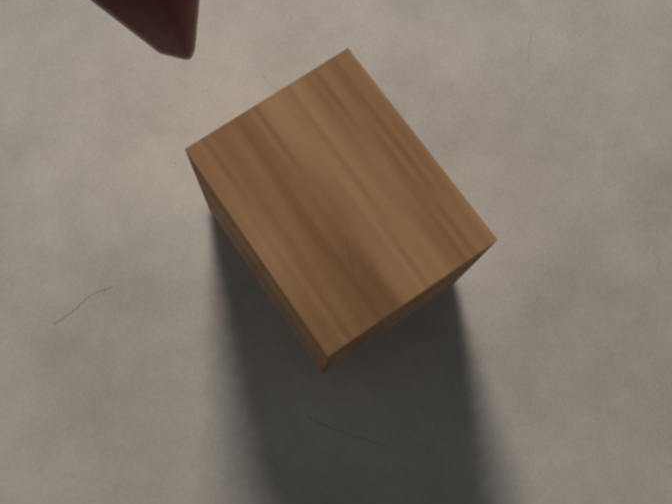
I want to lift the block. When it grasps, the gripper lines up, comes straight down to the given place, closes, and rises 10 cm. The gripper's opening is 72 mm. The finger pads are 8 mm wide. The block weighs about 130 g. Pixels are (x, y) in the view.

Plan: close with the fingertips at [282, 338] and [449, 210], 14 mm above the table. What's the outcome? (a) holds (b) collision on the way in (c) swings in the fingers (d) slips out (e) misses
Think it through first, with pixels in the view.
Way in: clear.
The fingers overlap it by 40 mm from their tips.
Width at the pads: 58 mm
Once gripped, the pads press on it head-on.
Weight: about 130 g
Center of mass: [334, 222], 18 mm horizontally from the middle of where it's gripped
The pads can hold that.
Answer: a
